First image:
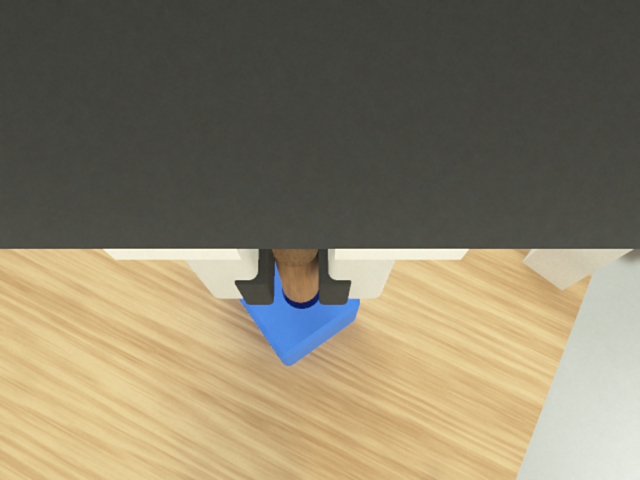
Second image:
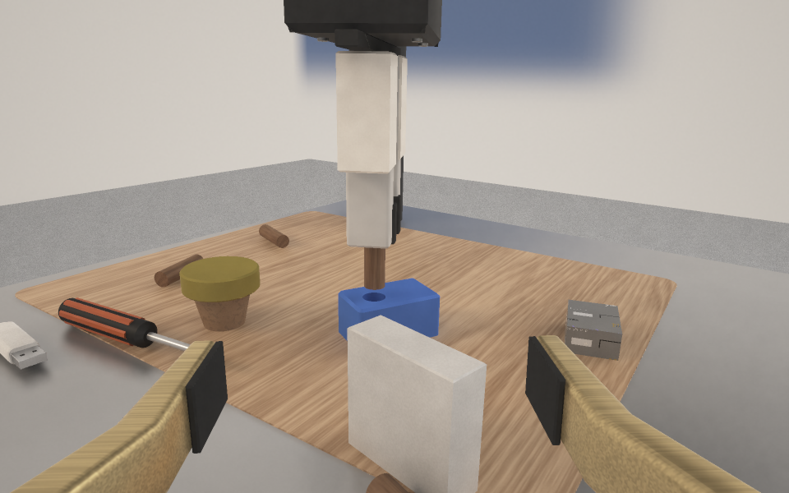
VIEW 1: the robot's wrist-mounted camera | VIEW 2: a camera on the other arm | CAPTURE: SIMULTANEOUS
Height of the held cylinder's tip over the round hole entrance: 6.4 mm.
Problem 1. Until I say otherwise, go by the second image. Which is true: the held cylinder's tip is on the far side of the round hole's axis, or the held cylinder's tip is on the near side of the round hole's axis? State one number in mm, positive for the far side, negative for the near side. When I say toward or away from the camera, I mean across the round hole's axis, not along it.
+0.1
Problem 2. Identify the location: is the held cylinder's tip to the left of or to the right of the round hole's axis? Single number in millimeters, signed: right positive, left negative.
+0.2
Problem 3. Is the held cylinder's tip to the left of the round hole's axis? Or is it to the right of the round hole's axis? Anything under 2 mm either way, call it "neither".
neither
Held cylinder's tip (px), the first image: (300,284)
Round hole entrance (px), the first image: (301,289)
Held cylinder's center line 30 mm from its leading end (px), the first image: (296,256)
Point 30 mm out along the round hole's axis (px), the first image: (298,263)
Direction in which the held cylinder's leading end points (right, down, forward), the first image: [0.00, 0.30, 0.96]
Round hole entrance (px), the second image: (374,296)
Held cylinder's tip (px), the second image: (374,286)
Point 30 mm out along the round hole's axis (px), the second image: (374,244)
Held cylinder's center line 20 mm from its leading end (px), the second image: (374,250)
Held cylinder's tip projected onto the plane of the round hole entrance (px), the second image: (374,296)
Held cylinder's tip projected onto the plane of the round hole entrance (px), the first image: (301,288)
